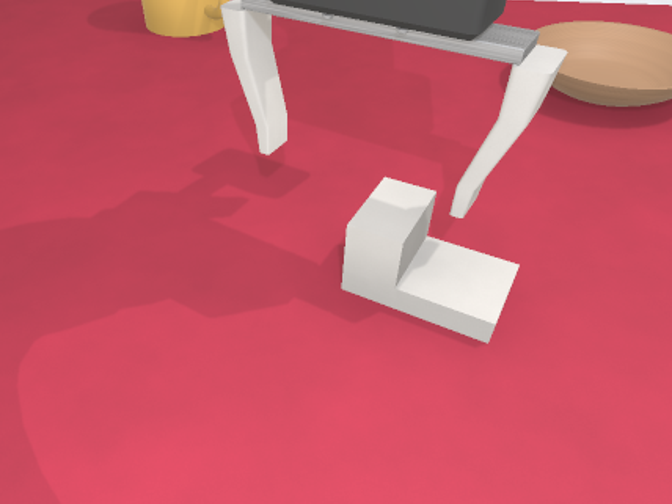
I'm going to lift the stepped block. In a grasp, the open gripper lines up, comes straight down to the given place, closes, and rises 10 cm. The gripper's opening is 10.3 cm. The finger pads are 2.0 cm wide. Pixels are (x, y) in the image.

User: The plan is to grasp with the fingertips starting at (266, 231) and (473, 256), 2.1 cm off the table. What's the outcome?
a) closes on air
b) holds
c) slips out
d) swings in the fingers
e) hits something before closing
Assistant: b
